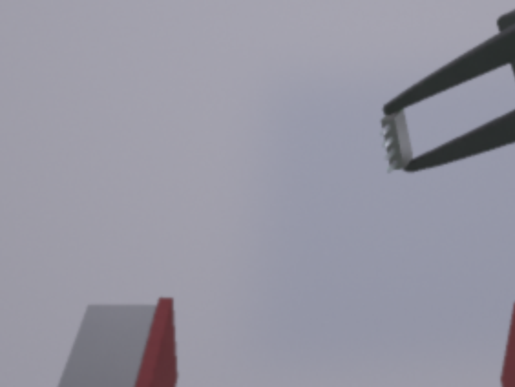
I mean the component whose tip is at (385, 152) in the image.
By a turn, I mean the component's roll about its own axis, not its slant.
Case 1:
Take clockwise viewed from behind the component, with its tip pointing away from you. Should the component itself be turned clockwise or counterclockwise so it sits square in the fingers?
Clockwise
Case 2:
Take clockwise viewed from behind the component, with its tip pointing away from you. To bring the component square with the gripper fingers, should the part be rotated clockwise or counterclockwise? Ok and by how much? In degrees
8 degrees clockwise
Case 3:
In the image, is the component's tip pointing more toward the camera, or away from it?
Toward
